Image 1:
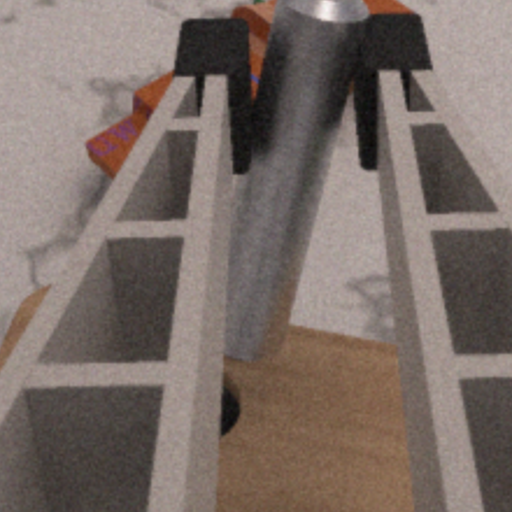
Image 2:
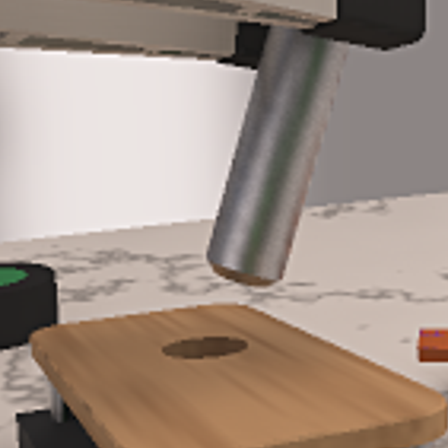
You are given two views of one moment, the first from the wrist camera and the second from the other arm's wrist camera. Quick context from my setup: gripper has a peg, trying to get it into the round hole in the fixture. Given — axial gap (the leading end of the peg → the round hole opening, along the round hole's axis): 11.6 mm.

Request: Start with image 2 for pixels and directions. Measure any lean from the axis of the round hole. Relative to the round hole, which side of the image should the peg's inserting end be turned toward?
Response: Right
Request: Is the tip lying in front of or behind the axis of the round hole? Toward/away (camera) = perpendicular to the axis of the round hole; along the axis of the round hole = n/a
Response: In front
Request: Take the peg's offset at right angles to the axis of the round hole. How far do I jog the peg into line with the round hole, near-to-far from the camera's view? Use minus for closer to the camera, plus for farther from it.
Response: +3.9 mm
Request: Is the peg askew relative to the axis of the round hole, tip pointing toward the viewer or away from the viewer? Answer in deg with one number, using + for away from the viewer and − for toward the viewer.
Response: -1
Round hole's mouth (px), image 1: (197, 403)
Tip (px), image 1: (241, 344)
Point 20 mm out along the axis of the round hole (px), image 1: (198, 331)
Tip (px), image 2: (240, 279)
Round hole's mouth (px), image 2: (205, 347)
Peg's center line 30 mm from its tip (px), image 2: (292, 97)
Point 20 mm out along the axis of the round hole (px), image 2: (196, 227)
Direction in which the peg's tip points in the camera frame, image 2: [-0.27, 0.96, 0.09]
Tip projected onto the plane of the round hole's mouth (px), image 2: (245, 350)
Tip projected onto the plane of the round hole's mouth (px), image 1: (238, 384)
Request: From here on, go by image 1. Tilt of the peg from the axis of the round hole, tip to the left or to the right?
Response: Left
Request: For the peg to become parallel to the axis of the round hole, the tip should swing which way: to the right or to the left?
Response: Right
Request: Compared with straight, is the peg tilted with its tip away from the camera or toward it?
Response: It's tilted with its tip toward the camera.
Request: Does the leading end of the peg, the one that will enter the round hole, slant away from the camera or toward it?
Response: toward
